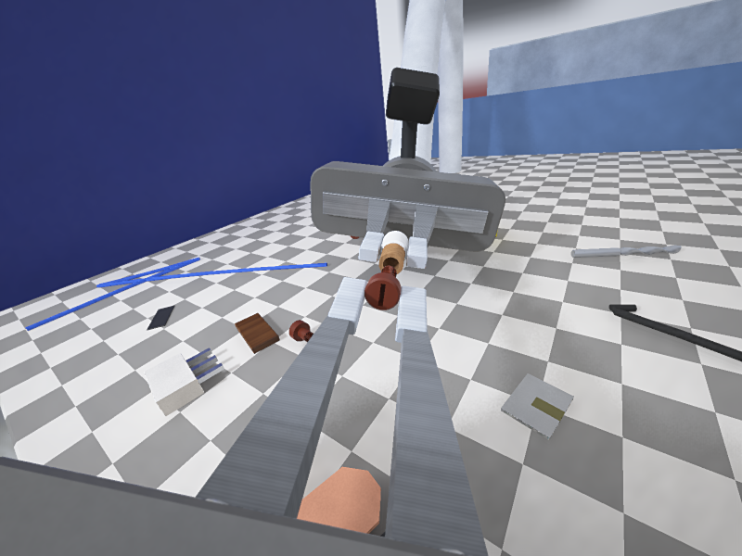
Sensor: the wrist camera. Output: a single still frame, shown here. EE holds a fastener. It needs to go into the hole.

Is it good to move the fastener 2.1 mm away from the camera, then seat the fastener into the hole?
Not yet. Tilt the fastener's tail end 2° right and 6° away from the camera, pivoting on its tip. Then make that move, and slide it straight in.
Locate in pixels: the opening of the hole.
[391, 264]
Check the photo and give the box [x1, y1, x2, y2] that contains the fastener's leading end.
[381, 265, 396, 279]
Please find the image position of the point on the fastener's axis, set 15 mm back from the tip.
[385, 284]
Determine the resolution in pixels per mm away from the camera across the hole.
1.7
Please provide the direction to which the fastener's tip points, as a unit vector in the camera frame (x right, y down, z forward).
[0.17, -0.37, 0.91]
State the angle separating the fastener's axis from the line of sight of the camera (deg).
22°
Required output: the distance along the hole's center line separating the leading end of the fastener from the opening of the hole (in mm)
13.4 mm
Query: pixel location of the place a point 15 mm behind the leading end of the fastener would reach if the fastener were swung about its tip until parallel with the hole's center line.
[385, 287]
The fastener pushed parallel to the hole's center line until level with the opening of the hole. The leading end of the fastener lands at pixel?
[391, 261]
